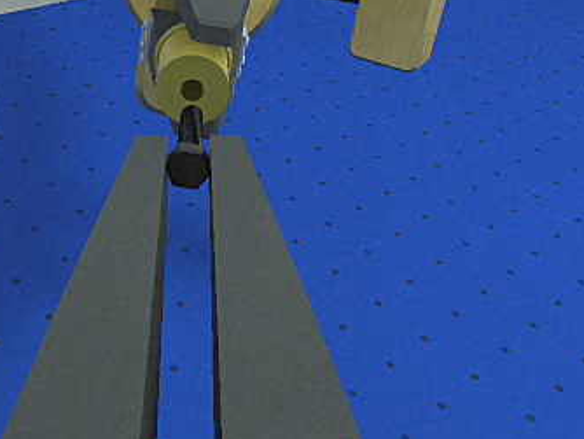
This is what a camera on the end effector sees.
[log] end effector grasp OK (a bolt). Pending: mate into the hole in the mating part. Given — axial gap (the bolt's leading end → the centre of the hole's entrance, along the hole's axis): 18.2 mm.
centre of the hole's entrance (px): (192, 90)
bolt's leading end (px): (191, 114)
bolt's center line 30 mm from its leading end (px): (188, 162)
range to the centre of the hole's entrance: 19.7 cm
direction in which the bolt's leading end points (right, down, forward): [0.02, -0.30, 0.95]
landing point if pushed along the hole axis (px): (192, 85)
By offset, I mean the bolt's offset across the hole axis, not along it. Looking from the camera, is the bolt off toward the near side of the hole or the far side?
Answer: Near side
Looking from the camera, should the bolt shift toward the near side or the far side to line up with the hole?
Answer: Far side
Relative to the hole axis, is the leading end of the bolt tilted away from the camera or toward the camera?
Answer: away
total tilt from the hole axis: 5°
